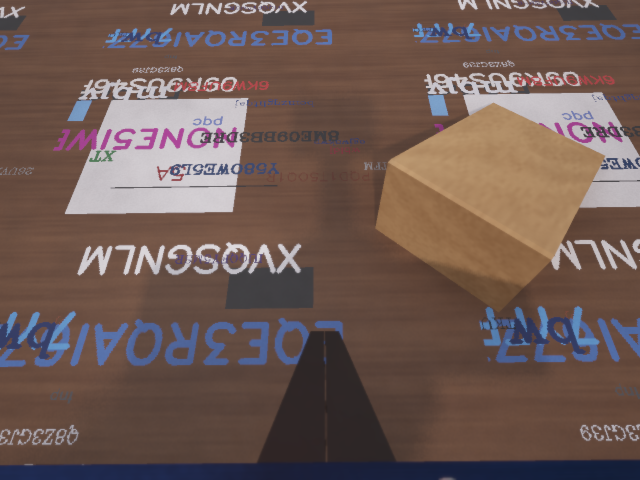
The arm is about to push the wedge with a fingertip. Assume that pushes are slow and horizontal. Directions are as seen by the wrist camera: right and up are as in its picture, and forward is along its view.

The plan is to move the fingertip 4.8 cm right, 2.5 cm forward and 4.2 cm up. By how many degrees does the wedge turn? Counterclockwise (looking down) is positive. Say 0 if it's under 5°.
0

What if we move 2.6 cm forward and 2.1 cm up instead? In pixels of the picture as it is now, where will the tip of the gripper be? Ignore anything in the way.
(323, 264)

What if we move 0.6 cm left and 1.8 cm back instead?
(301, 366)

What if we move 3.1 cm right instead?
(437, 344)

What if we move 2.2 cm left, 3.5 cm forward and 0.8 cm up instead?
(262, 297)

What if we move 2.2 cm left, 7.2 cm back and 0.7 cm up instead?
(100, 474)

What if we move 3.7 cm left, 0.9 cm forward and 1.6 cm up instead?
(199, 282)
